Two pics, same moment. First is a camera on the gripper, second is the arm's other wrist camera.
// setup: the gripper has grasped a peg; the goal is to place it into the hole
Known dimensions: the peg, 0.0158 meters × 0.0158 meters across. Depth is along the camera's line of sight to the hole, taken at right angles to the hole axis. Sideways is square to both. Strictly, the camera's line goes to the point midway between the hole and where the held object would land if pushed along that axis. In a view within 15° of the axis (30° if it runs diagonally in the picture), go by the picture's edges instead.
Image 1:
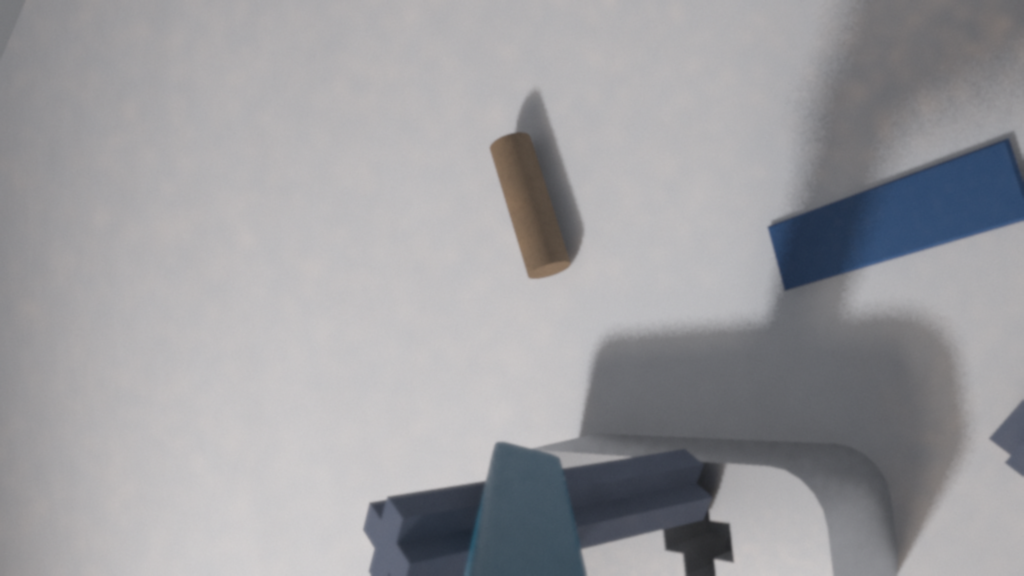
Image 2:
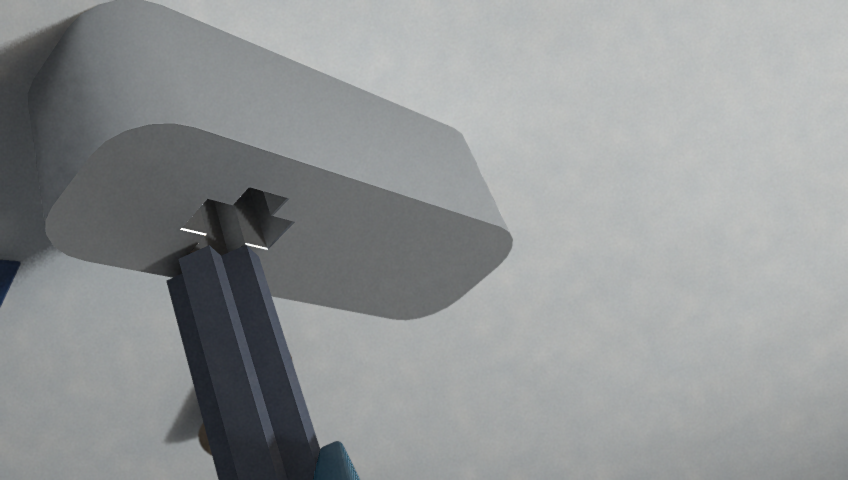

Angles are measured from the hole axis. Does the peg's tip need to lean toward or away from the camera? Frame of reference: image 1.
It needs to lean away from the camera.

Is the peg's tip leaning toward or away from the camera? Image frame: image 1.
It's leaning toward the camera.

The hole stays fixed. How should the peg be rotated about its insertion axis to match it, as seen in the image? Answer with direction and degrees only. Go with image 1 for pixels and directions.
counterclockwise 31 degrees

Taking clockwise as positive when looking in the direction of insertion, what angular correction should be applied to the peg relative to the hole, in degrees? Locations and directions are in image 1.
-31°

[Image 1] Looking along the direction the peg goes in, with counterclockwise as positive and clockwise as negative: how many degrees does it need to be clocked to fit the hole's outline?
31°

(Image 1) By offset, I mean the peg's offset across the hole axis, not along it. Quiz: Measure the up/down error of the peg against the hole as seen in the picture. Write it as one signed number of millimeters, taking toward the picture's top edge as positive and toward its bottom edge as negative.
+10.9 mm

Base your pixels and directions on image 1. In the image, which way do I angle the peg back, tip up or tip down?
Tip up
